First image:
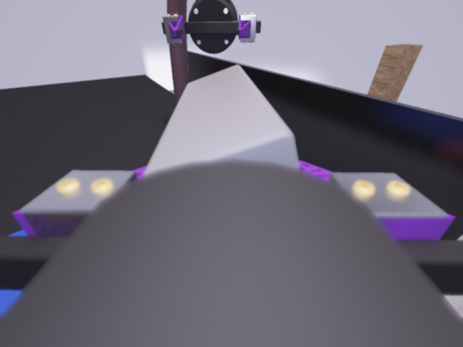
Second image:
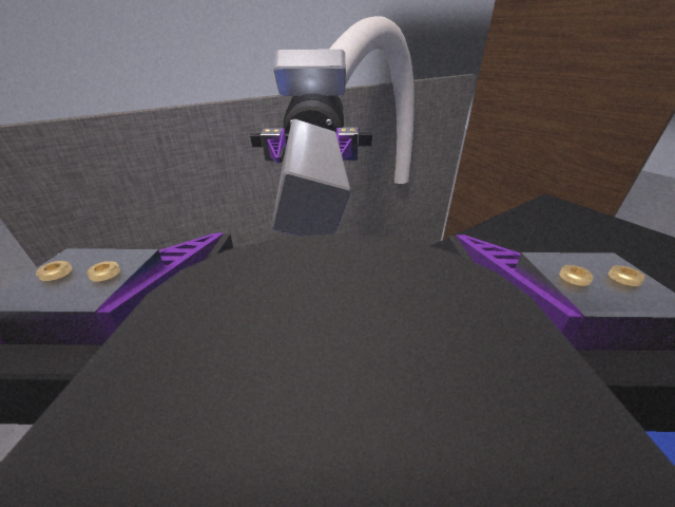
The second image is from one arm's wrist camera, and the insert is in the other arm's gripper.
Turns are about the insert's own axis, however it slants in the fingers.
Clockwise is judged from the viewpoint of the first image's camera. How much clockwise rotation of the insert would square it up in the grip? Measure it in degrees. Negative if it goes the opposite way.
+19
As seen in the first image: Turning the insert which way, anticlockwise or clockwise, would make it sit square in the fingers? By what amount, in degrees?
clockwise, 19°
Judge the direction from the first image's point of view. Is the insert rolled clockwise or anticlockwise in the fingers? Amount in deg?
anticlockwise, 19°
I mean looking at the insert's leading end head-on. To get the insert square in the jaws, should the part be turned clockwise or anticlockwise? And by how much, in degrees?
anticlockwise, 19°
